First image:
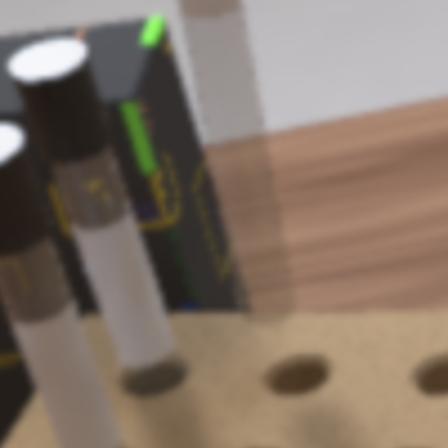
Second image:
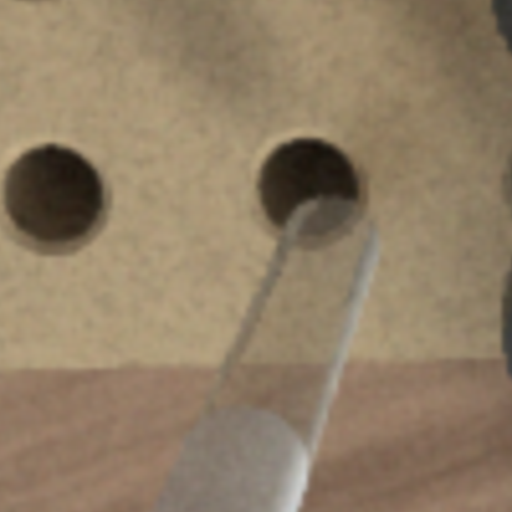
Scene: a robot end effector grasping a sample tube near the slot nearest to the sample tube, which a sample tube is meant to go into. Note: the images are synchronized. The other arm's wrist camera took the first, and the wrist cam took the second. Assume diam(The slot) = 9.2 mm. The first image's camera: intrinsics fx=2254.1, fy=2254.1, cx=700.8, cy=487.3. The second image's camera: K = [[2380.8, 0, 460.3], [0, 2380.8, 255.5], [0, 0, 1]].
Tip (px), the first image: [269, 312]
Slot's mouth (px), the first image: [298, 374]
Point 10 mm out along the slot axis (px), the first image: [282, 320]
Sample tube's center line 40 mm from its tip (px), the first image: [222, 64]
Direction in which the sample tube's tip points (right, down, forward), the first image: [0.06, 0.82, 0.56]
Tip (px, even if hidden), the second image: [332, 240]
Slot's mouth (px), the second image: [306, 189]
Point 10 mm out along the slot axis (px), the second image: [296, 213]
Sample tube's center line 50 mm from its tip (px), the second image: [240, 473]
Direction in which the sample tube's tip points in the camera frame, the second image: [0.07, -0.32, 0.95]
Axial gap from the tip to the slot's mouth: 10 mm
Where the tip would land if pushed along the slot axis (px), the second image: [340, 216]
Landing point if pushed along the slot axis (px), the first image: [284, 364]
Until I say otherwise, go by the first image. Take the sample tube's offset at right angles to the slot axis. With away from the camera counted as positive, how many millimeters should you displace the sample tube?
-4 mm
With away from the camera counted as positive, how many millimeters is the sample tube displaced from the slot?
4 mm
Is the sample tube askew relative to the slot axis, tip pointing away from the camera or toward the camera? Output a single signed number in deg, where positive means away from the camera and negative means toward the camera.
-3
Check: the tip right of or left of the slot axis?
Left
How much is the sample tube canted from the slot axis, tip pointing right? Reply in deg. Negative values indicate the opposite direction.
-5
